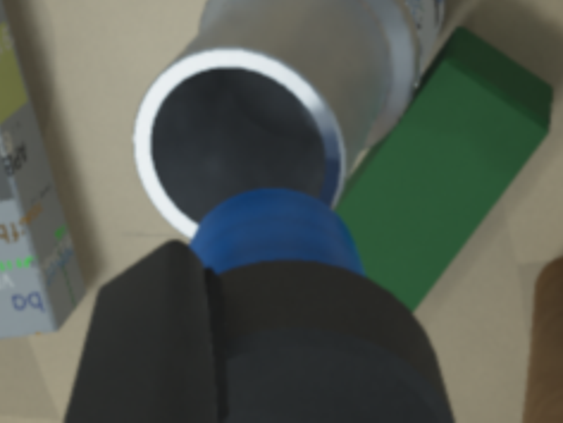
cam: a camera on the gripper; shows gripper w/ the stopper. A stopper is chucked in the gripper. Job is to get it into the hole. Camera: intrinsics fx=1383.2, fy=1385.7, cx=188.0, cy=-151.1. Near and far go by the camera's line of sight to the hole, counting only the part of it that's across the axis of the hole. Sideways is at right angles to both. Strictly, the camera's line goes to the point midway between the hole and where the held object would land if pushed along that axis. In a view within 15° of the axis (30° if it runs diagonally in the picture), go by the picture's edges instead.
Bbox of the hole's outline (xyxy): [149, 65, 325, 239]
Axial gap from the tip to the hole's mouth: 10.1 mm

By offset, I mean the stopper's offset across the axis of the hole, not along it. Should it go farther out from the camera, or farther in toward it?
Farther in toward the camera, 3.9 mm.

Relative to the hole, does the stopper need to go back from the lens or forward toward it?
Forward toward the lens, 3.9 mm.
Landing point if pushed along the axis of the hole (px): (292, 226)
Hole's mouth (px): (235, 153)

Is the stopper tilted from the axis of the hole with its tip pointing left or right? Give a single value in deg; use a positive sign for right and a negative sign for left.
-17

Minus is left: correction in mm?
-9.6 mm

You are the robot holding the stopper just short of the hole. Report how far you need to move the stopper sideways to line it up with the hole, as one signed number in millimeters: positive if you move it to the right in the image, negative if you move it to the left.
-9.6 mm
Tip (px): (271, 266)
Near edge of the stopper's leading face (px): (312, 197)
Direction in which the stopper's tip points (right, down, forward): [0.00, -0.26, 0.97]
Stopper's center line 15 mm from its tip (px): (280, 352)
